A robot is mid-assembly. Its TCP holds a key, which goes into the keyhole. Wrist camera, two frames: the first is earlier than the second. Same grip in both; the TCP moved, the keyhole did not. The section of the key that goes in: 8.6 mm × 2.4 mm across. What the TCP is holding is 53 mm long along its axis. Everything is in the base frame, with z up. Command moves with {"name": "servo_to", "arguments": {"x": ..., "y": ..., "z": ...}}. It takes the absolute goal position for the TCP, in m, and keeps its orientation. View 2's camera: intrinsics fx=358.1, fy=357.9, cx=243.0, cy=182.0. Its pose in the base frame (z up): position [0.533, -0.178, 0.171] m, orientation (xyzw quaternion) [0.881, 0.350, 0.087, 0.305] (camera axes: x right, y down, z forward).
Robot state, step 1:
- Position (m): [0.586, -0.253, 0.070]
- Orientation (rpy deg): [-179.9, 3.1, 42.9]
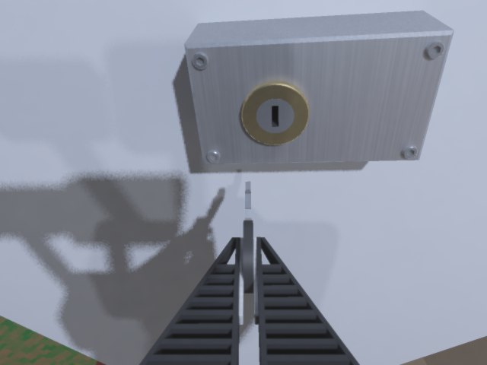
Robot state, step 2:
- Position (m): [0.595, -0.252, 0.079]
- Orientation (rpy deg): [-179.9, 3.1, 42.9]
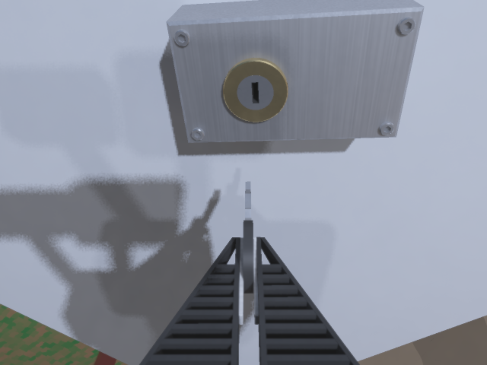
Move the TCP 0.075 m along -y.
{"name": "servo_to", "arguments": {"x": 0.595, "y": -0.327, "z": 0.079}}
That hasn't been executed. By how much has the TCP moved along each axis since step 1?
[0.009, 0.001, 0.009]
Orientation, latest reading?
[-179.9, 3.1, 42.9]
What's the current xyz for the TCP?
[0.595, -0.252, 0.079]
